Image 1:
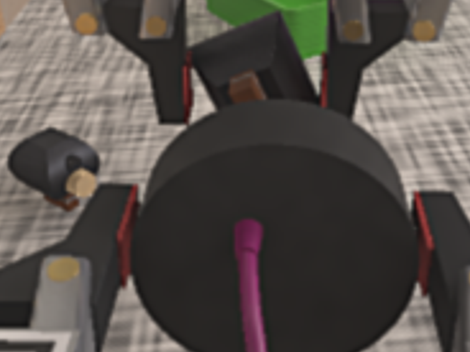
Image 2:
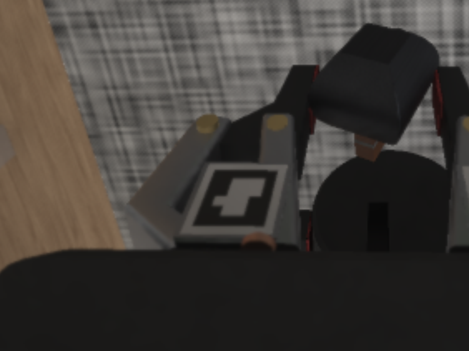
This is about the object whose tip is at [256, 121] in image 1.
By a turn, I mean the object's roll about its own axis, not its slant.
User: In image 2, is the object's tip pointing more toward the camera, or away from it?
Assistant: away

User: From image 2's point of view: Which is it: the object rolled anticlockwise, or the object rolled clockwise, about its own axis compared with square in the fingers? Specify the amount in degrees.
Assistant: clockwise, 24 degrees

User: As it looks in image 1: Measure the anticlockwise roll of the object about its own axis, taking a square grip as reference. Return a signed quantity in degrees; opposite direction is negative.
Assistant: 24
